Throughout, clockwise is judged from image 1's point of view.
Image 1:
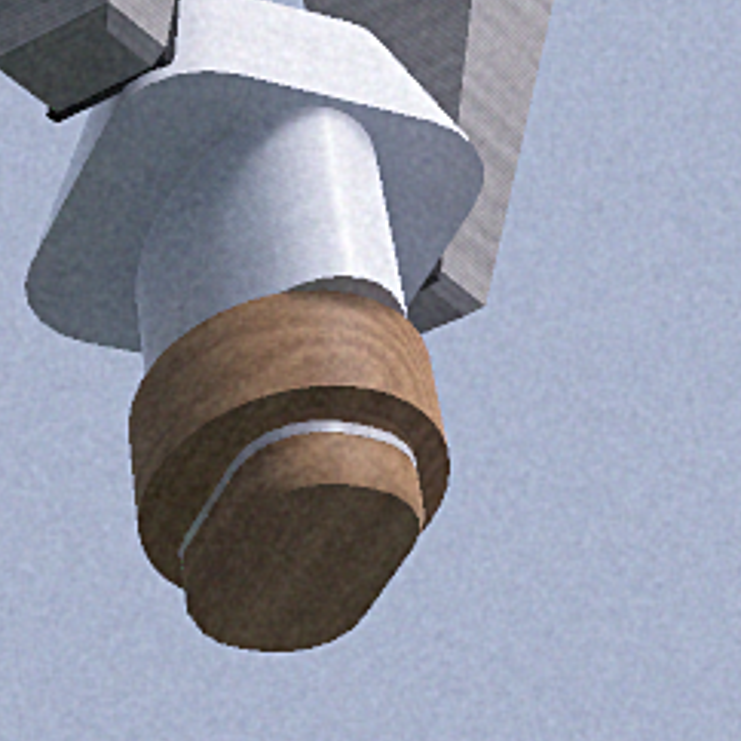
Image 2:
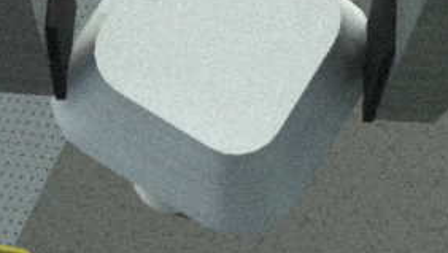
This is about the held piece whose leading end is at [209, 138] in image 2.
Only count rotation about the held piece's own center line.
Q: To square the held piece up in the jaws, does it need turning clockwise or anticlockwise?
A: clockwise

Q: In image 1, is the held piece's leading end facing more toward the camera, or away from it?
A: toward

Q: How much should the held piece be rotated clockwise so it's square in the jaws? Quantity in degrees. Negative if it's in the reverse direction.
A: 28
